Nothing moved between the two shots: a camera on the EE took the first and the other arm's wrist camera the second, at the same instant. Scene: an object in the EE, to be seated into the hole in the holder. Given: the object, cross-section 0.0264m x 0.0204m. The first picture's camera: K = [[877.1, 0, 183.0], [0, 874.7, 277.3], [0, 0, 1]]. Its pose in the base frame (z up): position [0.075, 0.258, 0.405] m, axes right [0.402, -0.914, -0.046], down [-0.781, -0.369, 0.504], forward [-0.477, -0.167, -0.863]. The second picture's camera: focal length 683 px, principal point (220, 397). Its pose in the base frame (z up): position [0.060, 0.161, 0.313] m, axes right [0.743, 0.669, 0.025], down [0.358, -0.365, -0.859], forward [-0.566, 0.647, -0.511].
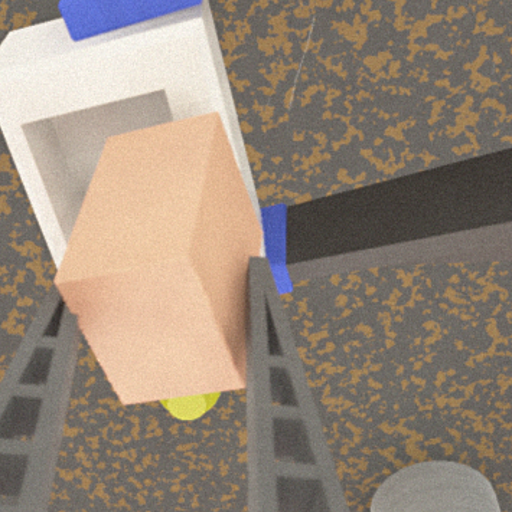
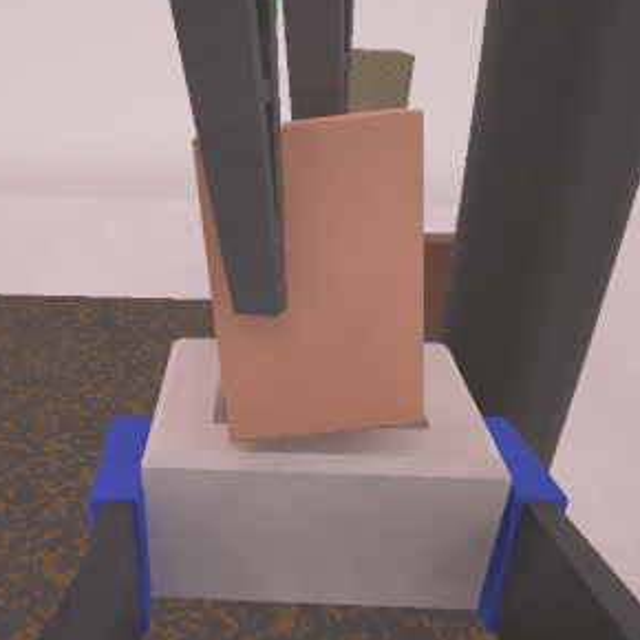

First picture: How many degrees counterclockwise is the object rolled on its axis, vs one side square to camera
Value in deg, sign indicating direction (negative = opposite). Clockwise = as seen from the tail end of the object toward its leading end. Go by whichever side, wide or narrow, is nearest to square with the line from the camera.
30
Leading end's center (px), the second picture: (316, 404)
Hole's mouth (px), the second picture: (315, 382)

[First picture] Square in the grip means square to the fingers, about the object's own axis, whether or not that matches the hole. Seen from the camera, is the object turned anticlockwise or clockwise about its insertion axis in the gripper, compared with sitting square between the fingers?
Anticlockwise

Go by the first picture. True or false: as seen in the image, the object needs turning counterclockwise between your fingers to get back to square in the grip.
False
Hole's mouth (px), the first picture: (118, 188)

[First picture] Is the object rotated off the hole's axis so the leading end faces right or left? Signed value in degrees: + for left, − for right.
-5

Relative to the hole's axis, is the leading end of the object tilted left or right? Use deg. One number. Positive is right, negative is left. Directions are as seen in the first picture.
5

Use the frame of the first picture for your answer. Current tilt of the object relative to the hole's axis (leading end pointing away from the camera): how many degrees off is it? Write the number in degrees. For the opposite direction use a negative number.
-9

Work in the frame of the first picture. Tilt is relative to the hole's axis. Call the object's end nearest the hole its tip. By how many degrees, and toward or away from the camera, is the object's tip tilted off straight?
9 degrees, toward the camera.
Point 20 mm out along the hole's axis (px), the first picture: (108, 241)
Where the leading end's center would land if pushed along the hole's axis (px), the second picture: (314, 424)
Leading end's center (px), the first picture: (187, 185)

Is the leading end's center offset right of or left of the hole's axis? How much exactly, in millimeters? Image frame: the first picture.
Right, 12 mm

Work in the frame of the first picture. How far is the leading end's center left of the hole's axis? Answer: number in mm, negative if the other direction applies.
-12

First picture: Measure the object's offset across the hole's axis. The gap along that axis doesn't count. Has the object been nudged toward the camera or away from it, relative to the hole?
Toward it

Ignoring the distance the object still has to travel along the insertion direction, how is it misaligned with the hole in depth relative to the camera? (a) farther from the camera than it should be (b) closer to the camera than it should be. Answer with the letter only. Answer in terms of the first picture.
b
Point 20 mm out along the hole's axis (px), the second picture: (324, 269)
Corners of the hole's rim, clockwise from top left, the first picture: (19, 124), (164, 88), (210, 247), (78, 276)
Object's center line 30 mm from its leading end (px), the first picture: (162, 295)
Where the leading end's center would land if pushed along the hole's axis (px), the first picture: (188, 176)

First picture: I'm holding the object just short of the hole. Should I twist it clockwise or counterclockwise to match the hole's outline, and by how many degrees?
Clockwise, 4 degrees.

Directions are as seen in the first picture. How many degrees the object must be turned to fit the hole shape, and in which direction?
4° clockwise

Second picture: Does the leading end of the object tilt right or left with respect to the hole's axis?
Right
